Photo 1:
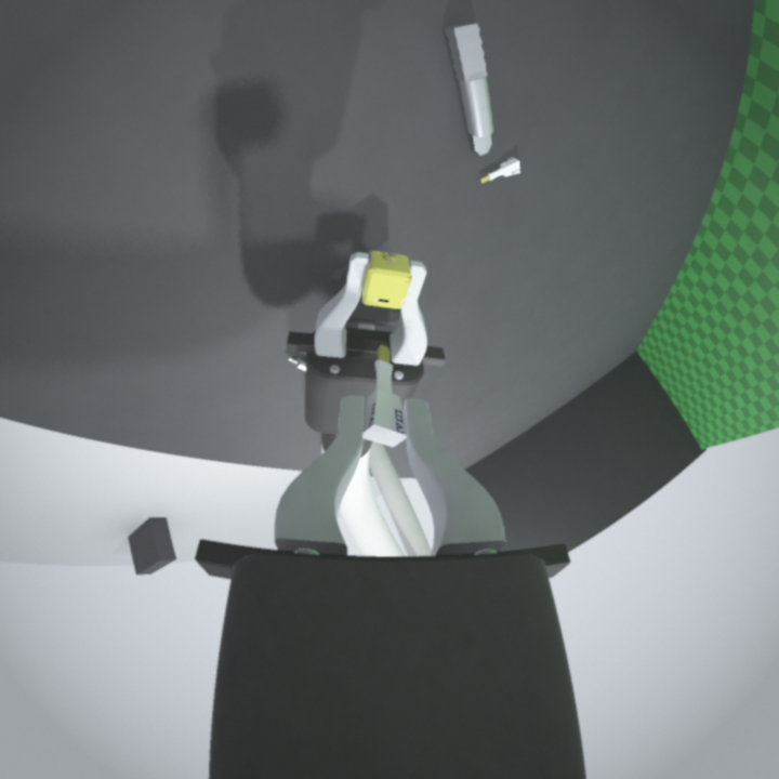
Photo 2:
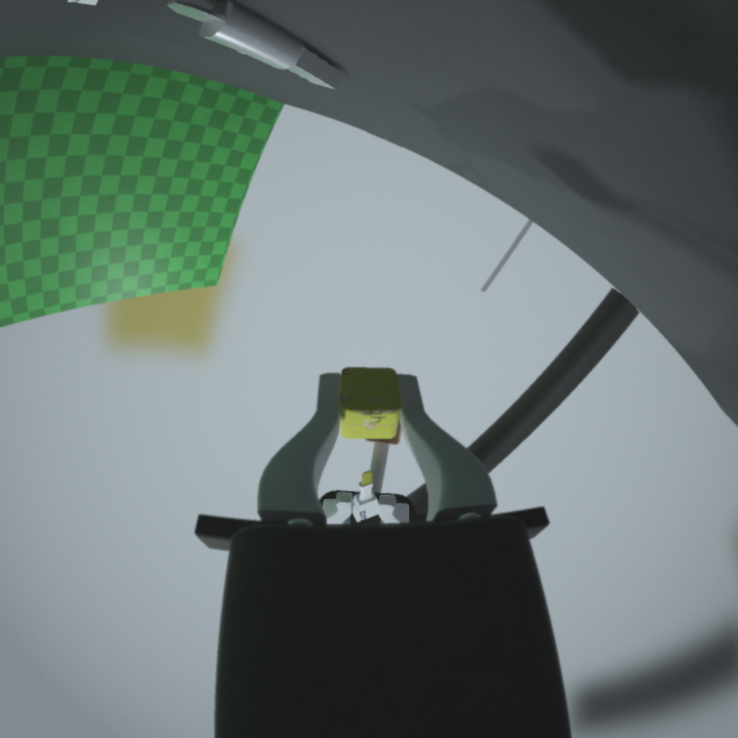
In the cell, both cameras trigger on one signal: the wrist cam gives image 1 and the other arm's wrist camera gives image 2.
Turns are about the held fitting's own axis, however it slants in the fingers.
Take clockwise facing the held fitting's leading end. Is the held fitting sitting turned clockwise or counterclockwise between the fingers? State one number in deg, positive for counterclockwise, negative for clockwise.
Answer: 27
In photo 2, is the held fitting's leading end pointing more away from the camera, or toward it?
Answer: toward
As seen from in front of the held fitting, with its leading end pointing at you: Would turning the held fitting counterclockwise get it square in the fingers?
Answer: no
